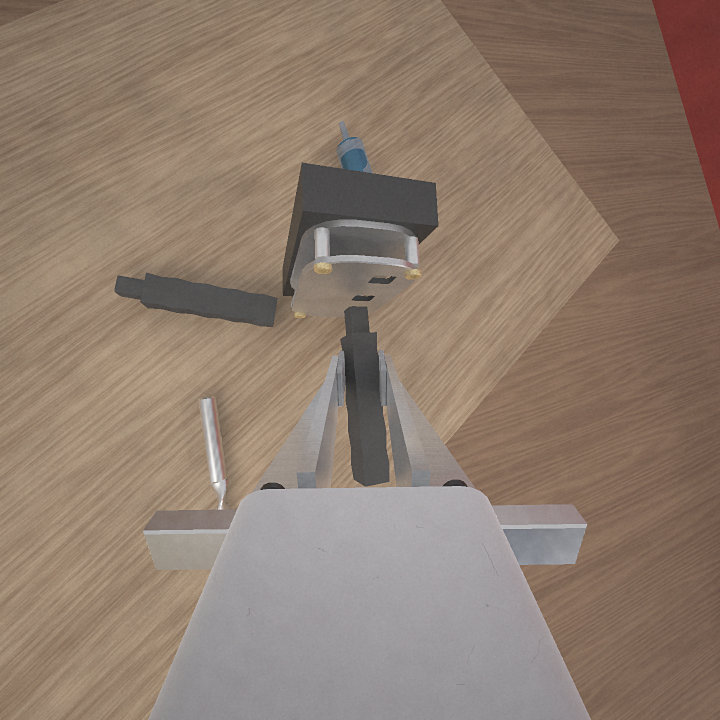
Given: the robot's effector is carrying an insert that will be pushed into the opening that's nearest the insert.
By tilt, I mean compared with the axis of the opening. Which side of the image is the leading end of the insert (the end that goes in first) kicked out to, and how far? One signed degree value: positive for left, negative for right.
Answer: 2.9°
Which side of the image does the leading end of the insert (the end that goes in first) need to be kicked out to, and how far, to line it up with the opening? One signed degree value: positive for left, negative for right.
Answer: -2.9°
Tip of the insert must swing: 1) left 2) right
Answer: 2
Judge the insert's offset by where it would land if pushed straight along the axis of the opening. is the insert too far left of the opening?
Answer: yes
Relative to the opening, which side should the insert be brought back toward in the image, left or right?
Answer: Right
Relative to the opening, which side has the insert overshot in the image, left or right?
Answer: Left
